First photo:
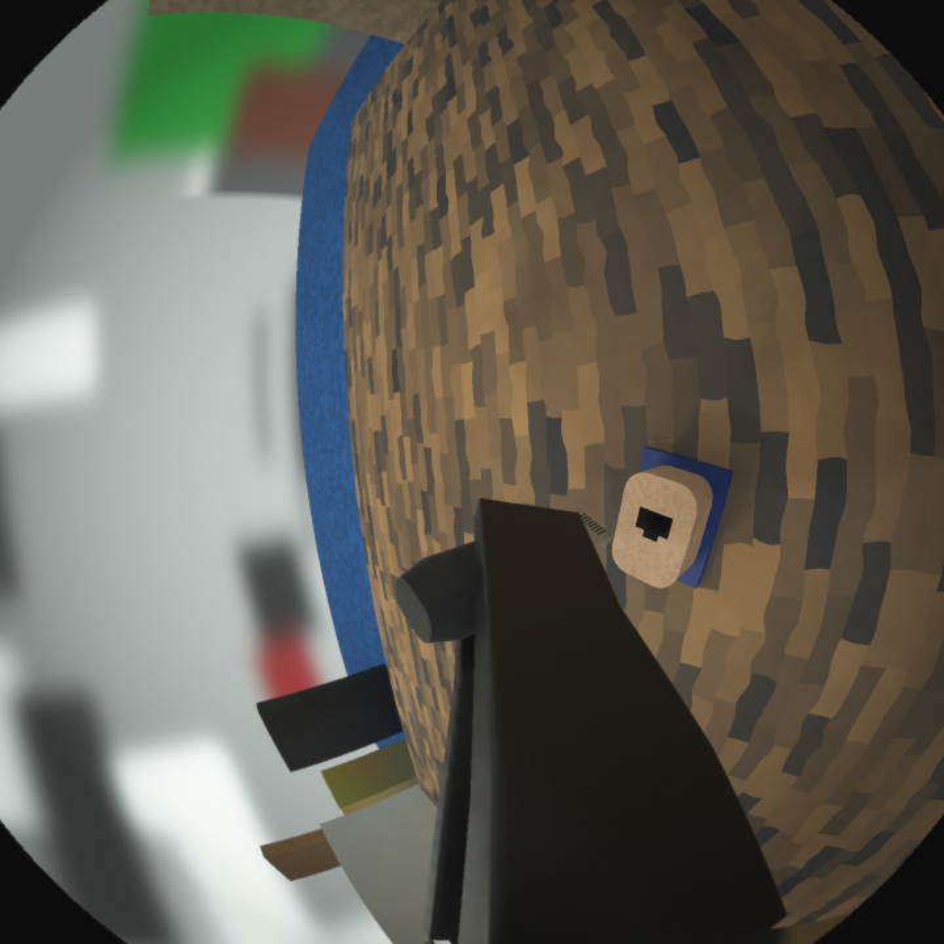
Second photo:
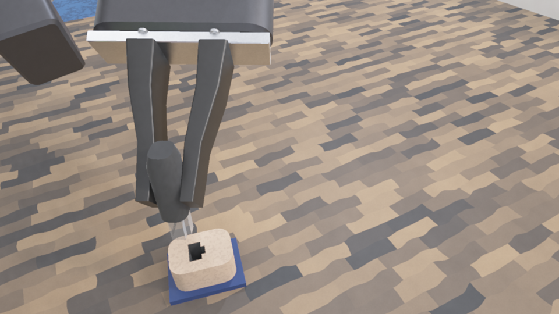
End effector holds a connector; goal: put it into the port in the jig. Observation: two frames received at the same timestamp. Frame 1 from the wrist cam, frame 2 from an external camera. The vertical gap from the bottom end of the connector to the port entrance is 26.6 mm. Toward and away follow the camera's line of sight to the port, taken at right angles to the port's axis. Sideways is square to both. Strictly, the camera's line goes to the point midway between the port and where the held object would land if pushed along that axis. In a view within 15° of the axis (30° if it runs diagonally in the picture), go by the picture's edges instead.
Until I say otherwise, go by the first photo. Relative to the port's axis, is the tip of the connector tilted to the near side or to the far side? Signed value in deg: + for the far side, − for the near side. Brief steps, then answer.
Tip at [591, 531]
50 mm back along its center line: [420, 607]
If it were straight, that would be at [420, 600]
The difference has a component of 2.4 px to the far side
At about 2.19 px/mm, that's 2.4 / 2.19 = 1.1 mm
Its back end leans asin(1.1 / 50) = 1° that way, so its tip points to the near side
So: -1

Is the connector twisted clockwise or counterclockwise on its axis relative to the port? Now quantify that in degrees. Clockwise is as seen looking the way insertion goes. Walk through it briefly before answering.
Across its tip, its midline runs from [575, 518] to [608, 544]
Matched to the port, that would run from [574, 523] to [609, 539]
So it's rolled about 16° clockwise
So: Clockwise, 16°

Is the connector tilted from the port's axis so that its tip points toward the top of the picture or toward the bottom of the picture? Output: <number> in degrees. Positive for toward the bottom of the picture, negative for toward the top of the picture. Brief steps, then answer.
Tip at [591, 531]
50 mm back along its center line: [420, 607]
If it were straight, that would be at [420, 600]
The difference has a component of 6.2 px toward the bottom of the picture
At about 5.61 px/mm, that's 6.2 / 5.61 = 1.1 mm
Its back end leans asin(1.1 / 50) = 1° that way, so its tip points toward the top of the picture
So: -1

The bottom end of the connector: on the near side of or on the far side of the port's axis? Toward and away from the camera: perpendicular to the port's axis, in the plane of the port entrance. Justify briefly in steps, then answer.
The first photo: tip at [591, 531], port at [653, 522]
The second photo: tip at [181, 230], port at [194, 251]
Let g be the gap along the axis, d the offset away from the first photo's camera, and s the offset downward in the first photo
s ≈ -6.2 mm
In the first photo it looks 15.1 mm out along the axis: 0.49 g + 0.87 d + 0.05 s = 15.1
In the second photo it looks 11.9 mm out along the axis: 0.62 g - 0.62 d + 0.48 s = 11.9
Solving: g = 26.7 mm, d = 2.7 mm
So: Far side

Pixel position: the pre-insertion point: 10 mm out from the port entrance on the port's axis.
[639, 531]

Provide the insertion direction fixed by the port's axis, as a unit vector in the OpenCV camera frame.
[0.80, -0.13, 0.59]

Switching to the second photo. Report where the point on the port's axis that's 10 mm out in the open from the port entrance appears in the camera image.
[191, 240]

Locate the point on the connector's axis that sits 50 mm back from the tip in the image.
[161, 152]

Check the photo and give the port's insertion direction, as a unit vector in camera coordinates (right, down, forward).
[0.02, 0.76, 0.65]

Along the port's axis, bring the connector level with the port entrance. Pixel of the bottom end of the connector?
[191, 261]

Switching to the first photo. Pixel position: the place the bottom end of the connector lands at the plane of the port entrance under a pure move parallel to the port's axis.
[638, 508]
